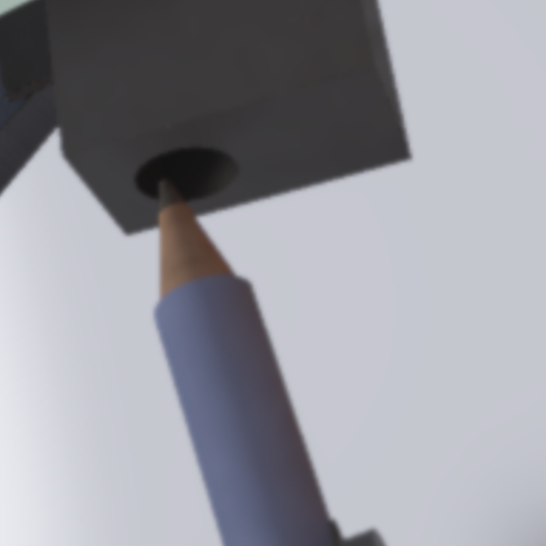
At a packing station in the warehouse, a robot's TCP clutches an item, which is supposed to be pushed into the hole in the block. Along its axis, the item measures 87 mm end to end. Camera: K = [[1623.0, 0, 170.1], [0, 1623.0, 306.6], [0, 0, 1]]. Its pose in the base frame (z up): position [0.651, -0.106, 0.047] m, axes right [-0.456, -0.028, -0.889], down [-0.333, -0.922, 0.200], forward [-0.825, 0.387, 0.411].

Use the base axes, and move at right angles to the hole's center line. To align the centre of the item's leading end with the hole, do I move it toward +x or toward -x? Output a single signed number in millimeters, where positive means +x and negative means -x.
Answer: -0.4

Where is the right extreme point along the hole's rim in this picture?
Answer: [238, 168]

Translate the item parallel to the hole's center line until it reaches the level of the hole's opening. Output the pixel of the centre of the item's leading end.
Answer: [164, 181]

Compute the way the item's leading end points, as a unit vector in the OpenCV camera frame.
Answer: [-0.26, -0.86, 0.44]

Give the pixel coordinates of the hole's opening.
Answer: [186, 175]

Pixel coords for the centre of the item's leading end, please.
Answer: [165, 183]

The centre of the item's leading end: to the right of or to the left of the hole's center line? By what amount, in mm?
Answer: 2.3 mm left

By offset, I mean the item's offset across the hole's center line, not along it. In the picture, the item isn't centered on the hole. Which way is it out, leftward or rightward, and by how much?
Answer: Leftward, 2.3 mm

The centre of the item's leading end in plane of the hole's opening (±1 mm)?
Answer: yes

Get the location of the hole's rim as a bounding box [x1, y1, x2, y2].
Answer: [134, 147, 238, 202]

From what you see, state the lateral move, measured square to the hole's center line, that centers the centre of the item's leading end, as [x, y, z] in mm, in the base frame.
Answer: [-0.4, 0.2, -2.3]

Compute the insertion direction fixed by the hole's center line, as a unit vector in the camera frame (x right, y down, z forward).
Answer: [-0.12, -0.89, 0.44]

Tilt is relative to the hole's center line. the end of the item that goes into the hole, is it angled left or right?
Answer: left

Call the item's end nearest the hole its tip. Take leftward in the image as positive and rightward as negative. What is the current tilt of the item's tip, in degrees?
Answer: 9°

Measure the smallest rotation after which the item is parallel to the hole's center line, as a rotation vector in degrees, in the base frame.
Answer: [-8, 0, 3]

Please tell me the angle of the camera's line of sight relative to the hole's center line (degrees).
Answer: 59

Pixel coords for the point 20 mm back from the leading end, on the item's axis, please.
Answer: [218, 350]

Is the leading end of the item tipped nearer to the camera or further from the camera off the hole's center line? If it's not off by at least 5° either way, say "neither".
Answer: neither
